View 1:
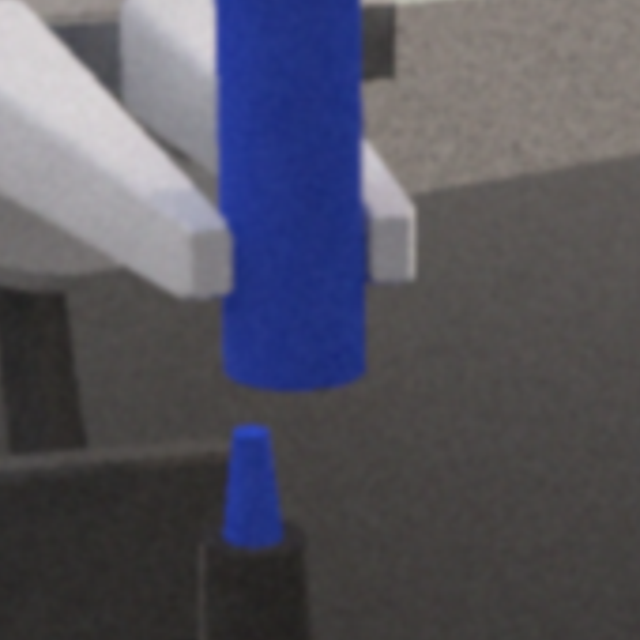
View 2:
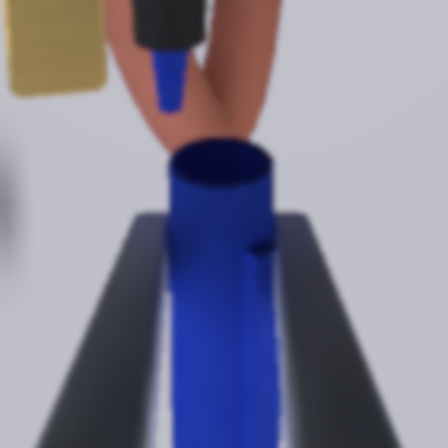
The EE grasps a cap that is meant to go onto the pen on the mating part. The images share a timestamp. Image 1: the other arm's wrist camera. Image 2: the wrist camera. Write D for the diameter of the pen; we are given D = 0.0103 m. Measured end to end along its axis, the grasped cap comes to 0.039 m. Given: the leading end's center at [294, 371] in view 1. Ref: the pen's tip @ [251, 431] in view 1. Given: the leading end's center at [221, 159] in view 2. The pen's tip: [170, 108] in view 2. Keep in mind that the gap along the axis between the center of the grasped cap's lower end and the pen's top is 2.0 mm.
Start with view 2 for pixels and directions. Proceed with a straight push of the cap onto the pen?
No. Move the cap 6.2 mm left and 9.9 mm away from the camera. Then slide it straight on.
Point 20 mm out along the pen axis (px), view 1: [245, 206]
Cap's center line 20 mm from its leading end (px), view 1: [290, 156]
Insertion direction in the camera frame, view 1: [0.05, 0.98, 0.19]
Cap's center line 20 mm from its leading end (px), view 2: [221, 307]
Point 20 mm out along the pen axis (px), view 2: [172, 248]
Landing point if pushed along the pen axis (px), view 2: [221, 144]
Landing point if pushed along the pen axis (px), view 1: [295, 392]

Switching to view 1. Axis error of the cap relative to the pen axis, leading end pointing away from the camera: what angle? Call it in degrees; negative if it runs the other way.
-0.3
